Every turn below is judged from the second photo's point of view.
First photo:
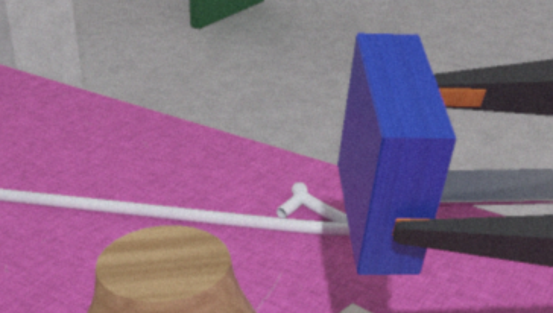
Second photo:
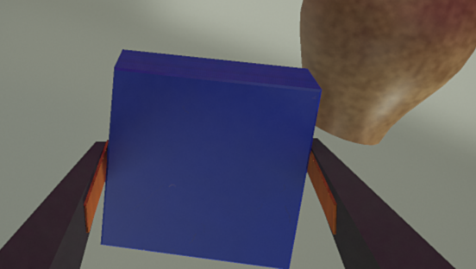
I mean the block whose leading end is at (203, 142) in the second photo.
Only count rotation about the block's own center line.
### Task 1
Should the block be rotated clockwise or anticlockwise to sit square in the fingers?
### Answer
Anticlockwise

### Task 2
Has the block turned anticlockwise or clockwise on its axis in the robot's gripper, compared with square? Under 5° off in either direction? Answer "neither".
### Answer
Clockwise
